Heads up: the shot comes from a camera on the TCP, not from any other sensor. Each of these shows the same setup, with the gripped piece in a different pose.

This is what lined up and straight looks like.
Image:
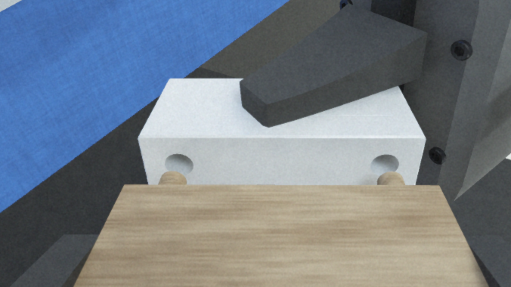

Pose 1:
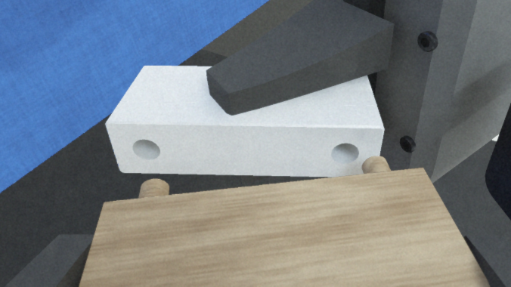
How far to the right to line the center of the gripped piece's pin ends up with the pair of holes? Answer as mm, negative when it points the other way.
-5.4
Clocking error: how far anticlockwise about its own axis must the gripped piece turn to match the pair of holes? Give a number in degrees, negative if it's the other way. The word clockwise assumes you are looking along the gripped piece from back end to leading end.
0
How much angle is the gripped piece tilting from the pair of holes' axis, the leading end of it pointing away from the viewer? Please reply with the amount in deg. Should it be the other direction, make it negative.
-2
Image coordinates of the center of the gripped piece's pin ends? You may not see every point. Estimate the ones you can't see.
(268, 173)
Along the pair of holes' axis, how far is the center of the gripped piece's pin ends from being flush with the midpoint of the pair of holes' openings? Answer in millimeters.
7.7 mm
